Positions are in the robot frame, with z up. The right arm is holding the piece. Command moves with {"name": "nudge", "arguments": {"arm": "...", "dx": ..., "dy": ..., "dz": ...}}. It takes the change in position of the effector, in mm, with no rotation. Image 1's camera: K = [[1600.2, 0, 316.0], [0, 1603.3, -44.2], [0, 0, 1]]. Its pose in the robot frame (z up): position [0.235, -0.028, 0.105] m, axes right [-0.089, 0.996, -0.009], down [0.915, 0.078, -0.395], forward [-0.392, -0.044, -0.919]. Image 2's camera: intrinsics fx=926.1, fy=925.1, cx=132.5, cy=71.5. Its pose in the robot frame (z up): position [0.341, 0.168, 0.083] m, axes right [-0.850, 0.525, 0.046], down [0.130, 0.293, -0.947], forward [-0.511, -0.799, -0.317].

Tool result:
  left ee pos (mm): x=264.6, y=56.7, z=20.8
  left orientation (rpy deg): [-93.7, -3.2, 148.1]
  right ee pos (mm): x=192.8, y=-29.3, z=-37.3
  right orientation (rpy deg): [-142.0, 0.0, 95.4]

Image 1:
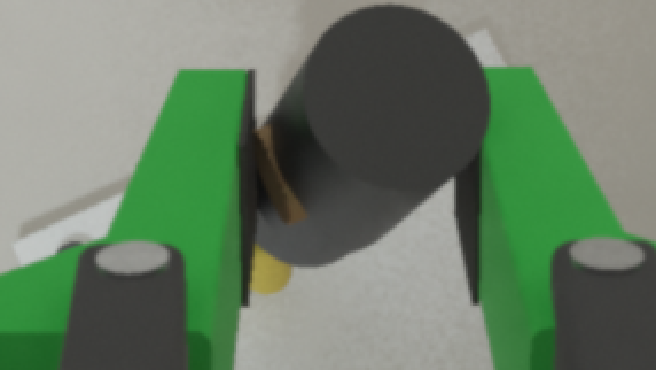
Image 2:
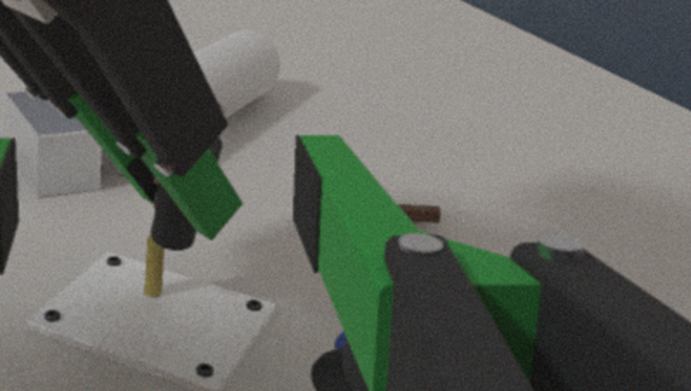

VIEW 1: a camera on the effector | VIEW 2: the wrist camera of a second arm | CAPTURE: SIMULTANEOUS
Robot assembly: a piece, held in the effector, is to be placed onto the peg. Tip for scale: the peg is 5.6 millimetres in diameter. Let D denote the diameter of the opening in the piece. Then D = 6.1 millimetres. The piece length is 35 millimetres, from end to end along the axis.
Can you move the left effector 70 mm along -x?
{"name": "nudge", "arguments": {"arm": "left", "dx": -70.0, "dy": 0.0, "dz": 0.0}}
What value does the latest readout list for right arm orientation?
[-142.0, 0.0, 95.4]
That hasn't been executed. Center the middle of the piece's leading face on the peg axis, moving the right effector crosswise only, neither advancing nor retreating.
{"name": "nudge", "arguments": {"arm": "right", "dx": 2.8, "dy": -4.4, "dz": 0.0}}
